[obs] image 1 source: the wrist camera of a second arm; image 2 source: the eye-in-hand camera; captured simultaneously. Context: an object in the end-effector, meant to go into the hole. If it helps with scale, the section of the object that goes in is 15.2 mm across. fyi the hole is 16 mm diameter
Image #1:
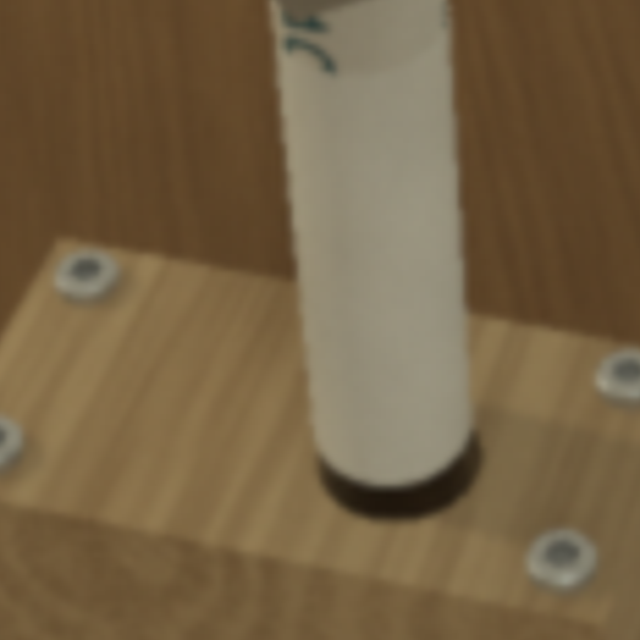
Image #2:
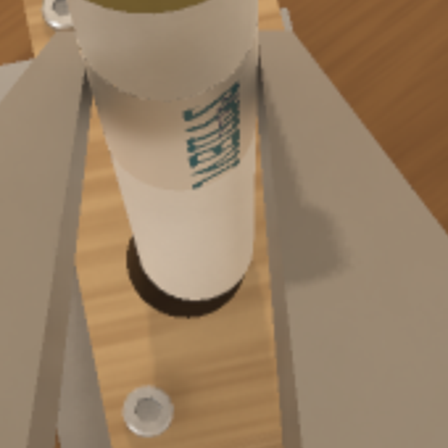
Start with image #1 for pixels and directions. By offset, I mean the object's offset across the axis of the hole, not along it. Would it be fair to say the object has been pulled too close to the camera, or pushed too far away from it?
pushed
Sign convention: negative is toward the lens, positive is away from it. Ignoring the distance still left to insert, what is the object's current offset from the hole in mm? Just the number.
1.8
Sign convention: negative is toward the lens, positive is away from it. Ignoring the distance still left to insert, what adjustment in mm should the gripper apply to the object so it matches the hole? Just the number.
-1.8
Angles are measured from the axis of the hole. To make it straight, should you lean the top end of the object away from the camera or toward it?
away
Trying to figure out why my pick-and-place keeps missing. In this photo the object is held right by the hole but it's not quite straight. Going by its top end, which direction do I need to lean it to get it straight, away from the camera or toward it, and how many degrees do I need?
Away from the camera, 2°
